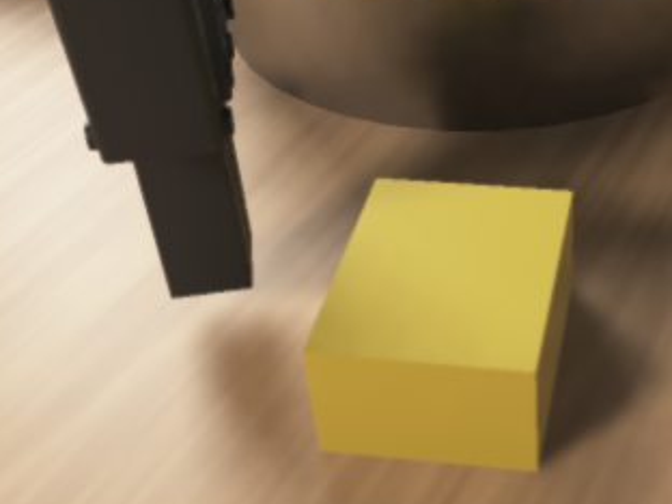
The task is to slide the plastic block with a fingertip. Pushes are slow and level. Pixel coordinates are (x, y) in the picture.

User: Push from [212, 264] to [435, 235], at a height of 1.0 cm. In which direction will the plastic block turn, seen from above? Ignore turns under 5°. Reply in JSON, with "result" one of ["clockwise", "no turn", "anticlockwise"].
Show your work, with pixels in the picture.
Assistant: In the picture, it goes mostly right.
The center of mass is at [451, 315]. Projected to the push's height, it's at [452, 321].
The push's line passes above the center of mass.
Pushing right, above the center of mass, turns it clockwise.
Answer: {"result": "clockwise"}
